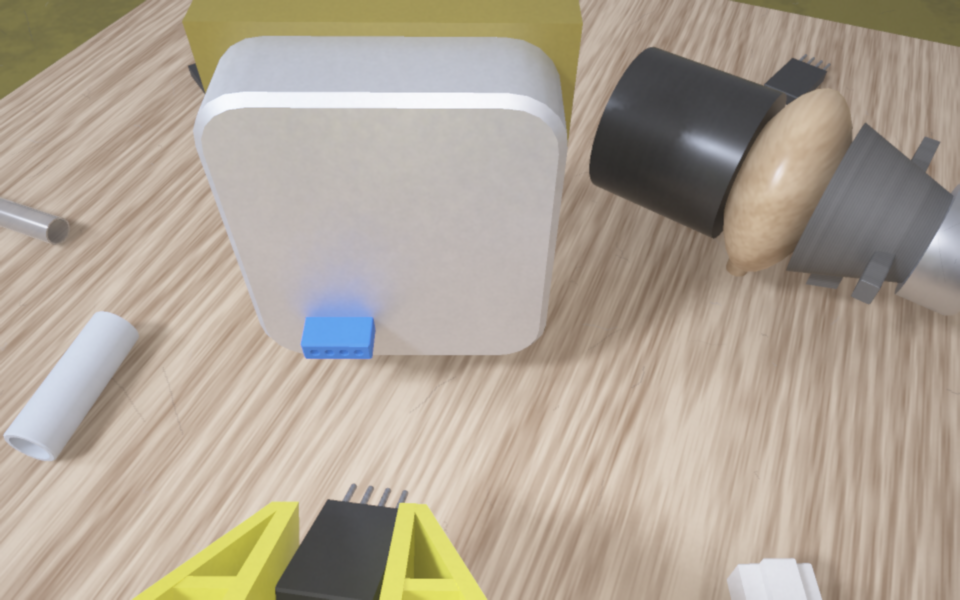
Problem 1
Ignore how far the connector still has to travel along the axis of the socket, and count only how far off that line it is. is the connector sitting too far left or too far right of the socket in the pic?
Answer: too far right
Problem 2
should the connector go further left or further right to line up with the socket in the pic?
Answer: further left
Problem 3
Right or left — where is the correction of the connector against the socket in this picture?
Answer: Left
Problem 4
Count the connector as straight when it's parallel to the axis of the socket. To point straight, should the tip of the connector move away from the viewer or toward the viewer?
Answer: toward
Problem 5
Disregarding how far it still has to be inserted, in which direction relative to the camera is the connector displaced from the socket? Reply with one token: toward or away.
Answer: toward
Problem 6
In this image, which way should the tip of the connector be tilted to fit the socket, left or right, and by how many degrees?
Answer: Left, 13 degrees
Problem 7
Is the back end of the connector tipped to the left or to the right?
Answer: left
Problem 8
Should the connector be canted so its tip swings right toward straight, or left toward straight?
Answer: Left
